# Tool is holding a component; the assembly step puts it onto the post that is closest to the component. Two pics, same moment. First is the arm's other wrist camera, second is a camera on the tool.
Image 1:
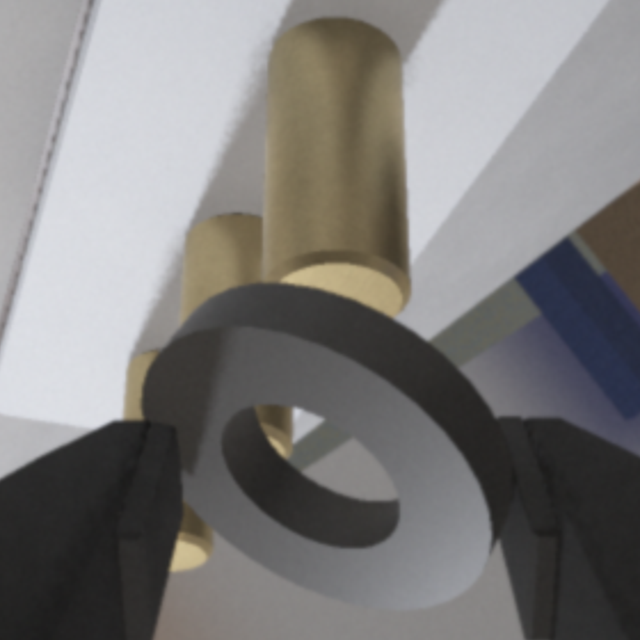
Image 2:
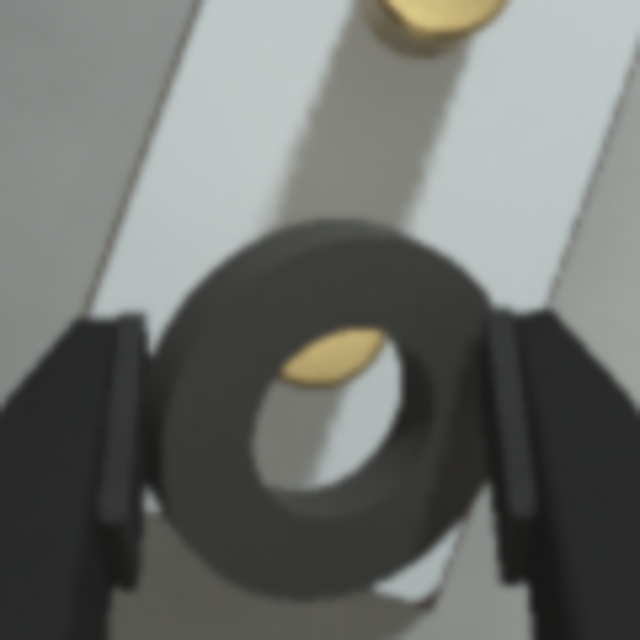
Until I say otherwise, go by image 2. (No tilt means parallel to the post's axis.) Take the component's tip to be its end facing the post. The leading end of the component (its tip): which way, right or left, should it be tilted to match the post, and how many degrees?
Right, 26°
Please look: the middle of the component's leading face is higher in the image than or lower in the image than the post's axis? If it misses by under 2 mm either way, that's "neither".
lower
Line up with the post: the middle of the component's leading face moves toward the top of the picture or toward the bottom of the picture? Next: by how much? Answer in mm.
6 mm up
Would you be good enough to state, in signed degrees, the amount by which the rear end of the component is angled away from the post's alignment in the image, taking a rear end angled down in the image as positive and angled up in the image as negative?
+13°
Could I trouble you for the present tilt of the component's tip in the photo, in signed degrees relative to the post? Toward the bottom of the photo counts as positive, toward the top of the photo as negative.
-13°
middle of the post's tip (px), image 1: (336,301)
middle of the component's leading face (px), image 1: (339,432)
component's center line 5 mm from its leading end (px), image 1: (315,470)
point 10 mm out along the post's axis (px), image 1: (336,387)
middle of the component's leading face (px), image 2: (314,400)
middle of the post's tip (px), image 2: (316,316)
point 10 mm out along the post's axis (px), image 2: (316,326)
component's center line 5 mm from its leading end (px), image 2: (340,421)
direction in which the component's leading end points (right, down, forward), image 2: [-0.45, -0.21, 0.87]
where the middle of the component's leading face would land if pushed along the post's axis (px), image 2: (314,373)
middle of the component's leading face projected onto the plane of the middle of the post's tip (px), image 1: (338,269)
